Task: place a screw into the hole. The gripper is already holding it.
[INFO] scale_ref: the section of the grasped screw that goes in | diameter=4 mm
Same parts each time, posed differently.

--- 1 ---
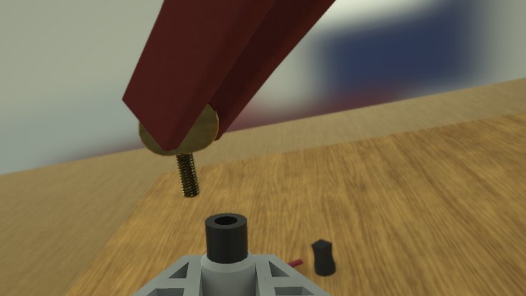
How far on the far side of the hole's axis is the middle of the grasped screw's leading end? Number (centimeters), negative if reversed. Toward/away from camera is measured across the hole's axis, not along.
0.48

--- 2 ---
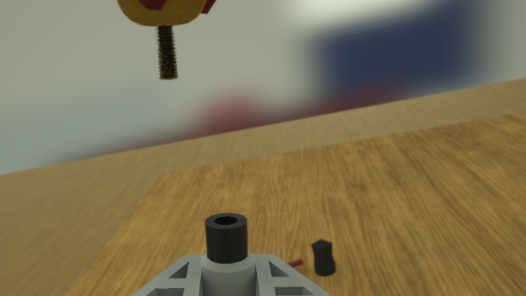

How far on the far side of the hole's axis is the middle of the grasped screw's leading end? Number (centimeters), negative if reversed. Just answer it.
0.33

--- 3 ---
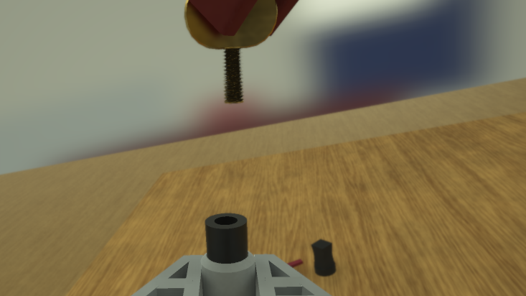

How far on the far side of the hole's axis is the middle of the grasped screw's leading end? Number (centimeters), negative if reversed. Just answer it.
-0.19

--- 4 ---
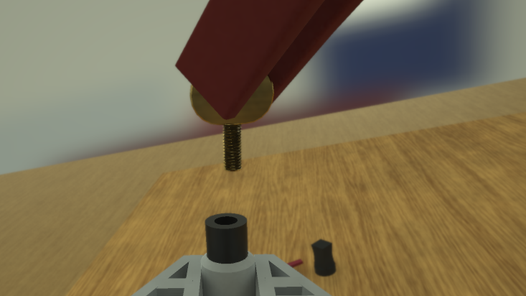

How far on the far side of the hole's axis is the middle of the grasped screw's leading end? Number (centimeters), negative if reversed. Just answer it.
0.27

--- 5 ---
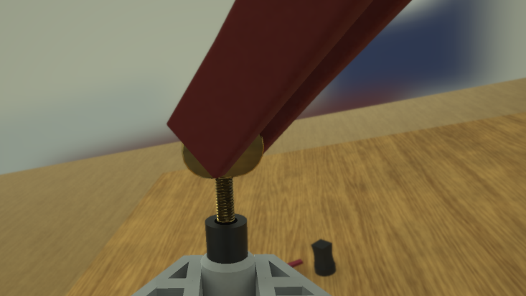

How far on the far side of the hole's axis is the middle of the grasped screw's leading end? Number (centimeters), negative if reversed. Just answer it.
0.00

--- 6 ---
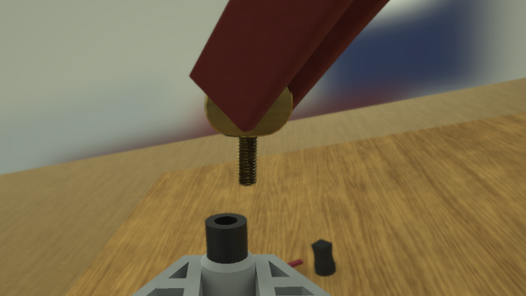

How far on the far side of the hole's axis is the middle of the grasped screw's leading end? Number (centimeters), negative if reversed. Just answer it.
-0.26

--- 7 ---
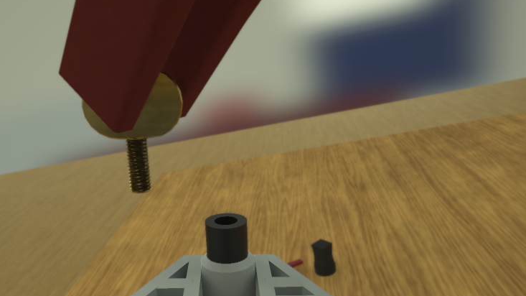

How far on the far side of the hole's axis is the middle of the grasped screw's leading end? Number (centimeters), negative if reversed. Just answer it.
-0.97

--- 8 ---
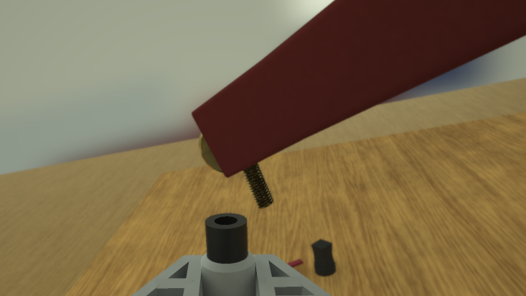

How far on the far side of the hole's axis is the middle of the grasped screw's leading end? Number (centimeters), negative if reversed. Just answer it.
0.25
